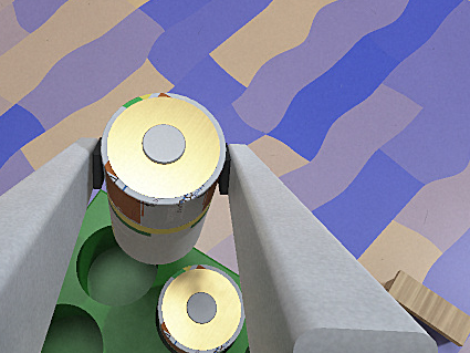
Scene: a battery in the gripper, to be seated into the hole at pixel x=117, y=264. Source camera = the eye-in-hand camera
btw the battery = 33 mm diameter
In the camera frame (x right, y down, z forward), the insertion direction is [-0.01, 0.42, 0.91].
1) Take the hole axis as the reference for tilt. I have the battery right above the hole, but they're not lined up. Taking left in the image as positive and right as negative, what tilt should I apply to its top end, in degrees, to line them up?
2°
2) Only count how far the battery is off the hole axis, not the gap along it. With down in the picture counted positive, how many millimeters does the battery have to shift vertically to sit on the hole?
6.0 mm
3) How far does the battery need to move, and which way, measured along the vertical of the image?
6.0 mm toward the bottom
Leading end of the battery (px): (156, 220)
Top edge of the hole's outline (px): (118, 224)
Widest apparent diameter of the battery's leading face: 90 px
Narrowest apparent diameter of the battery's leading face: 86 px
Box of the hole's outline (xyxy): [76, 224, 157, 306]
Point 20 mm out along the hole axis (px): (113, 252)
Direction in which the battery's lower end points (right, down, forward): [-0.05, 0.45, 0.89]
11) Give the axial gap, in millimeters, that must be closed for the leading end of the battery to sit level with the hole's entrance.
Hard to tell from nearly end-on: roughly 33 to 58 mm. A side view would help.
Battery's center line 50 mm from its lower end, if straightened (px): (154, 166)
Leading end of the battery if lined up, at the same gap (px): (107, 236)
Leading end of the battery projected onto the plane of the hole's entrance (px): (158, 250)
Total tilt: 3°
